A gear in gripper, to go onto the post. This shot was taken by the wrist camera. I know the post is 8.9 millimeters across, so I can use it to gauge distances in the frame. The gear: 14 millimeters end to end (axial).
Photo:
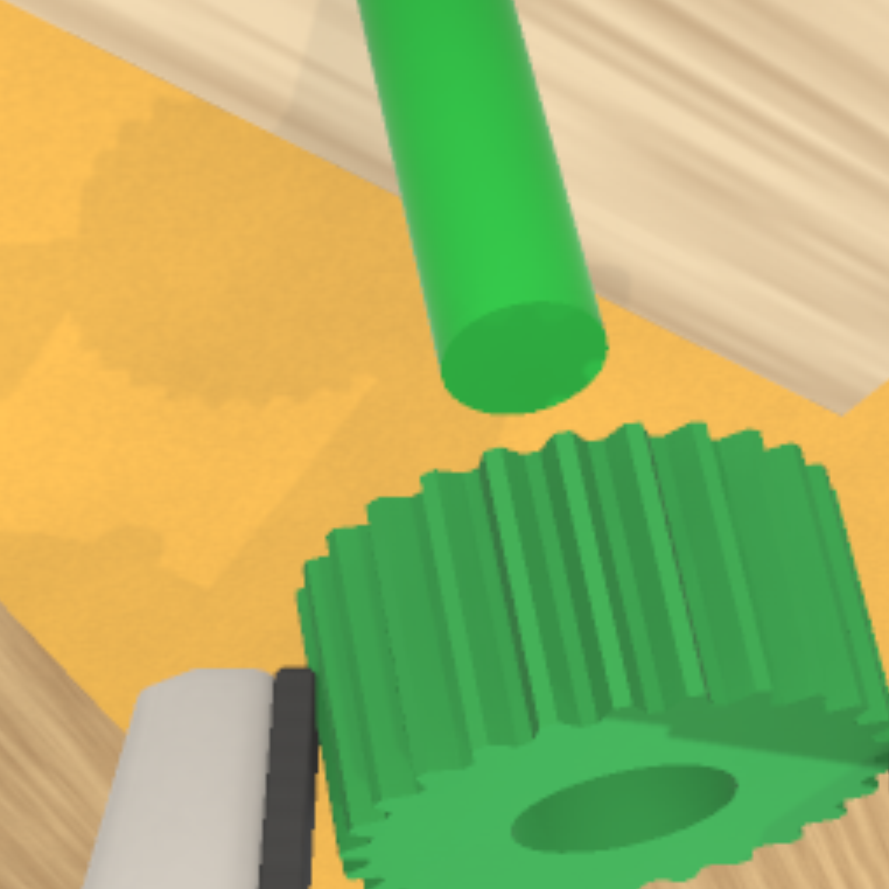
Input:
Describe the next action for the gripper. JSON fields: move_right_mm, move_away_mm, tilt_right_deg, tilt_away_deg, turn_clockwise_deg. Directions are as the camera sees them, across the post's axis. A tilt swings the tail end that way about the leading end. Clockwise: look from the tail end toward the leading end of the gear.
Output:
{"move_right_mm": 0.2, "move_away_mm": -1.1, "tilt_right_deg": 2, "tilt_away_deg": -12, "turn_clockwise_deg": 0}
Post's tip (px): (524, 359)
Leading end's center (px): (569, 555)
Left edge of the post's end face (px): (442, 380)
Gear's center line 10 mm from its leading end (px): (609, 740)
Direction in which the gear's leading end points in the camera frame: [-0.21, -0.88, 0.43]
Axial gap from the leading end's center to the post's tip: 12 mm
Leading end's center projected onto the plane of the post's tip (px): (524, 373)
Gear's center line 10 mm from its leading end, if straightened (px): (610, 721)
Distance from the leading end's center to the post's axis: 1 mm
